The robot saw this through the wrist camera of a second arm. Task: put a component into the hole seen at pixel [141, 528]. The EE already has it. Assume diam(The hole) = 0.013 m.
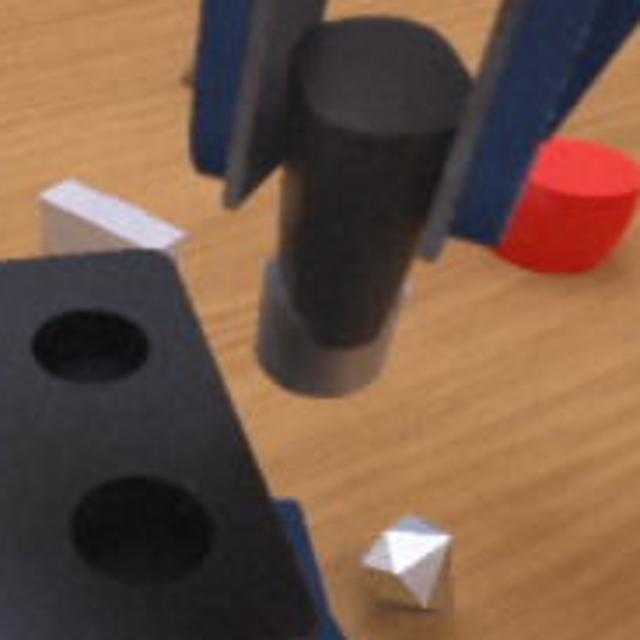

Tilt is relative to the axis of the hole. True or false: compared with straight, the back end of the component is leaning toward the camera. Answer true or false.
true
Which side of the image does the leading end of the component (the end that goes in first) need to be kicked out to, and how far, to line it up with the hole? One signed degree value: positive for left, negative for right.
3°
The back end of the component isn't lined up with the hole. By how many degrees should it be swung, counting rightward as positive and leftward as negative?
+3°
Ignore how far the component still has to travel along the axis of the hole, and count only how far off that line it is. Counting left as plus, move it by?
12.8 mm
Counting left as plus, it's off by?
-12.8 mm
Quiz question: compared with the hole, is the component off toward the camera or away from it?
Away from it
